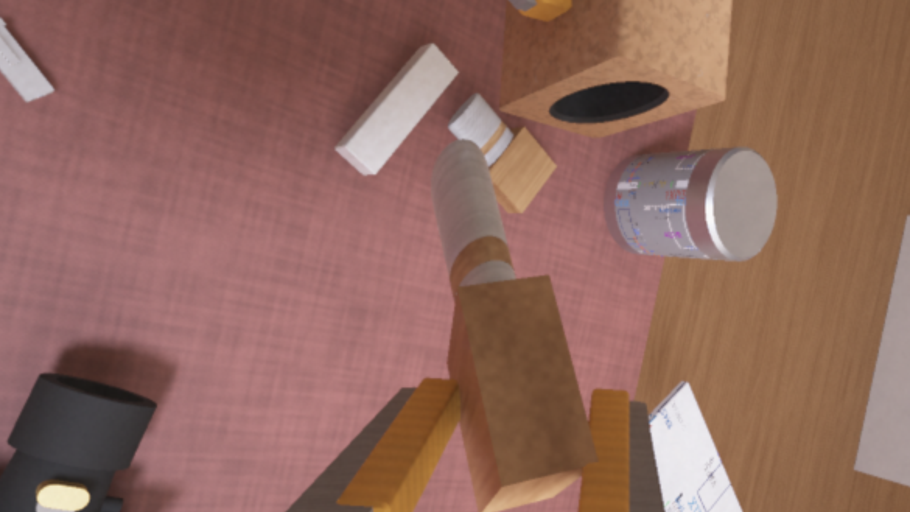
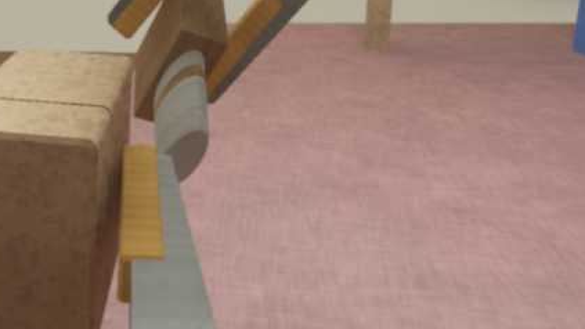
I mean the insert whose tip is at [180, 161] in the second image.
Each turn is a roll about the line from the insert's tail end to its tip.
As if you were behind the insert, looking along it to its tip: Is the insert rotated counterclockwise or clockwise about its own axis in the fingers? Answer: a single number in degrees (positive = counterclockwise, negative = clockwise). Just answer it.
-14
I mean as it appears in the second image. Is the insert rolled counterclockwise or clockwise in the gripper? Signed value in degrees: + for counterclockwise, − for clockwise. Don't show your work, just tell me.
14
